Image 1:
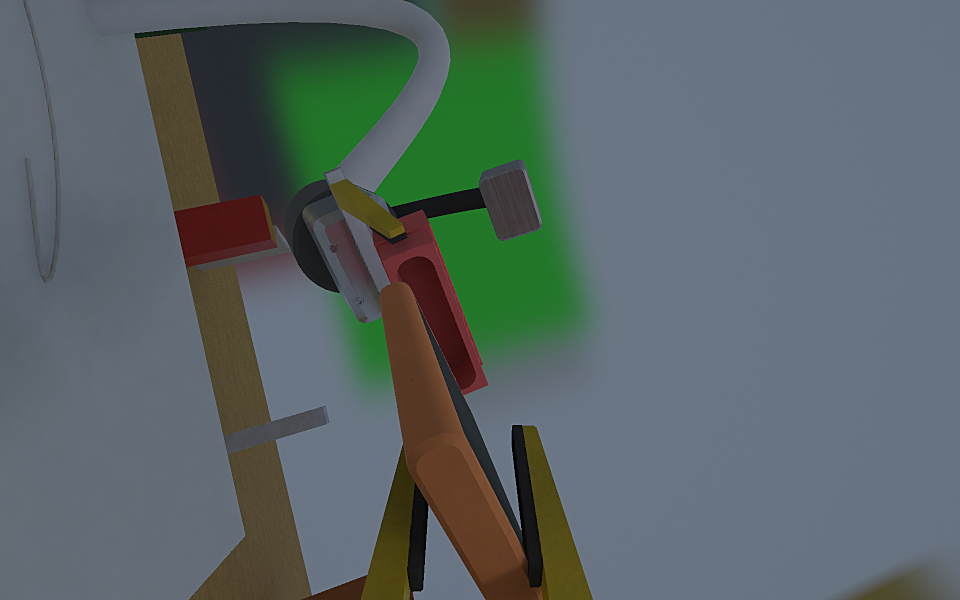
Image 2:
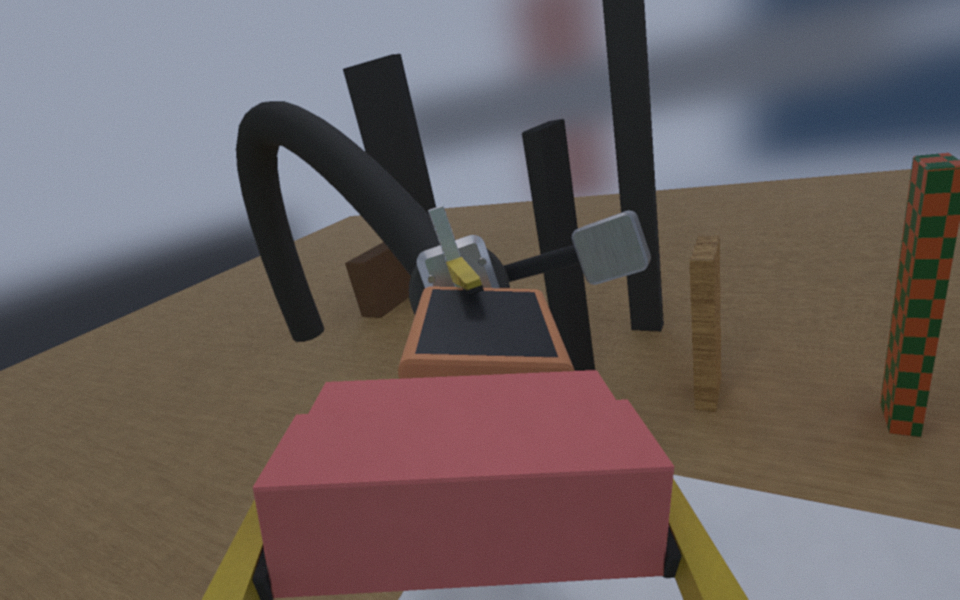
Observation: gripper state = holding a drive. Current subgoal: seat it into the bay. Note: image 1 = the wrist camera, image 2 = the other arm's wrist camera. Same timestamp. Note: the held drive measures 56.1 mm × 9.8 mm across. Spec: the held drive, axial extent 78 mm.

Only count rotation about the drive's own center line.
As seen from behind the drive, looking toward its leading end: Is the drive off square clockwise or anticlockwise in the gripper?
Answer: Anticlockwise
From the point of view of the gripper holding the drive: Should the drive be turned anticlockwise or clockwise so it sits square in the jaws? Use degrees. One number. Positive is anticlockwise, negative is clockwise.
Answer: -21
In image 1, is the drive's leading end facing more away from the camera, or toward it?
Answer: Away
